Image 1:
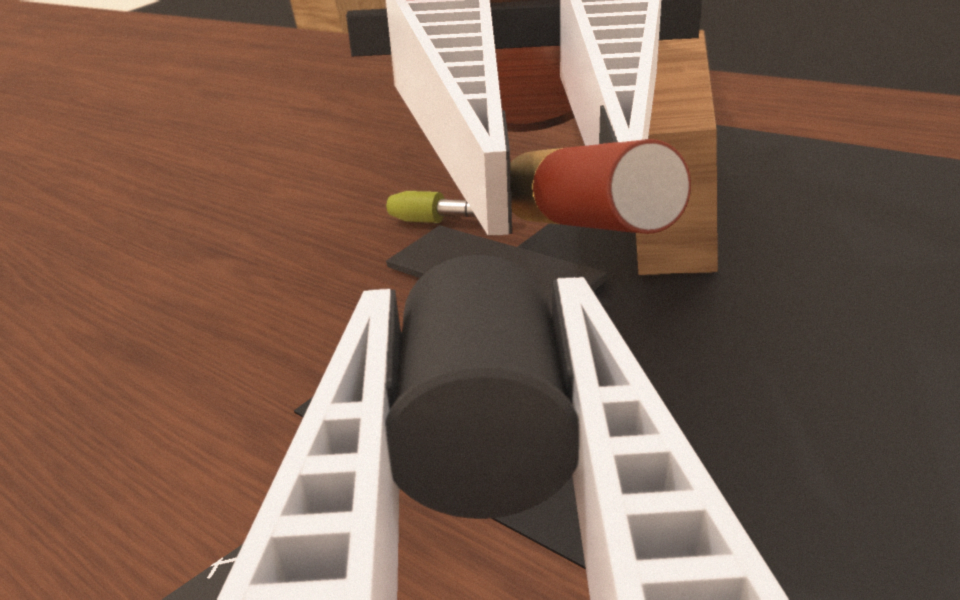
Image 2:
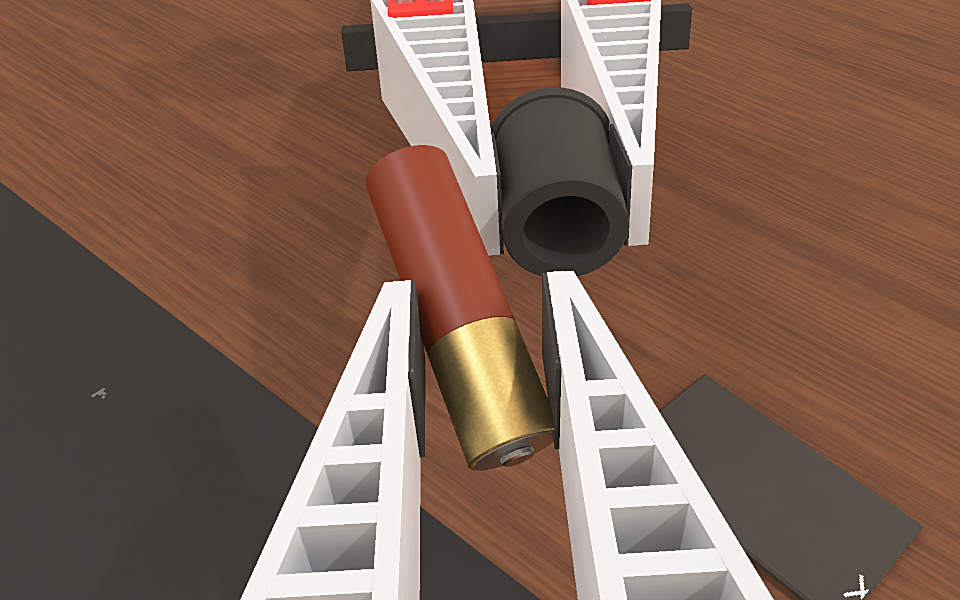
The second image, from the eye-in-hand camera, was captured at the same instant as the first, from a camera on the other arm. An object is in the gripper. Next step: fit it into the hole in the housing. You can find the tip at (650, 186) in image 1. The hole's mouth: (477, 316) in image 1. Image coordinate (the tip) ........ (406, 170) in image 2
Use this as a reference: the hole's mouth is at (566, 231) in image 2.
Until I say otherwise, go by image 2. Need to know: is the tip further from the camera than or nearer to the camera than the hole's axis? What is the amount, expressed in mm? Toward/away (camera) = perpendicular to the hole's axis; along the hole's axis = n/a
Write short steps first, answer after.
Image 2: tip at (406, 170), hole at (566, 231)
Image 1: tip at (650, 186), hole at (477, 316)
Let g be the gap along the axis, d the offset away from image 2's camera, and s the offset to the right in image 2
s ≈ -26.7 mm
In image 2 it looks -14.8 mm out along the axis: 0.62 g + 0.78 d + 0.11 s = -14.8
In image 1 it looks 18.7 mm out along the axis: 0.57 g - 0.82 d + 0.01 s = 18.7
Solving: g = 5.3 mm, d = -19.4 mm
Final answer: nearer, 19.4 mm

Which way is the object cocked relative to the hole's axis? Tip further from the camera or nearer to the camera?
nearer

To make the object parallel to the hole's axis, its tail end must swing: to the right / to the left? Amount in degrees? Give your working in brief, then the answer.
Tip at (406, 170)
50 mm back along its center line: (515, 452)
If it were straight, that would be at (397, 399)
The difference has a component of 105.5 px to the right
At about 7.54 px/mm, that's 105.5 / 7.54 = 14.0 mm
Its tail end leans asin(14.0 / 50) = 16° that way, so its tip points to the left
Final answer: left, 16°

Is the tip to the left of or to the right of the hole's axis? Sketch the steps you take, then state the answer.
Tip at (406, 170), hole at (566, 231)
Gap along the axis ≈ 5.2 mm
Pushed straight in, it lands at (407, 153)
Its miss has a component of 151.8 px to the left
Scale that way ≈ 5.68 px/mm
Offset = 151.8 / 5.68 = 26.7 mm
Final answer: left

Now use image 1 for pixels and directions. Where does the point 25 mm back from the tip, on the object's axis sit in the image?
(583, 186)

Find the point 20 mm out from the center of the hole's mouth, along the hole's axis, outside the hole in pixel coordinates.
(474, 253)

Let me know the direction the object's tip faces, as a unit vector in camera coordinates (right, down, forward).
[0.29, 0.12, -0.95]

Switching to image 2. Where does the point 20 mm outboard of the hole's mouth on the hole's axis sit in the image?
(579, 304)

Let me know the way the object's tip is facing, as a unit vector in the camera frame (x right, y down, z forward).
[-0.35, -0.86, 0.37]

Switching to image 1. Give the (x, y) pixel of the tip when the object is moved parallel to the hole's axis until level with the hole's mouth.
(657, 202)
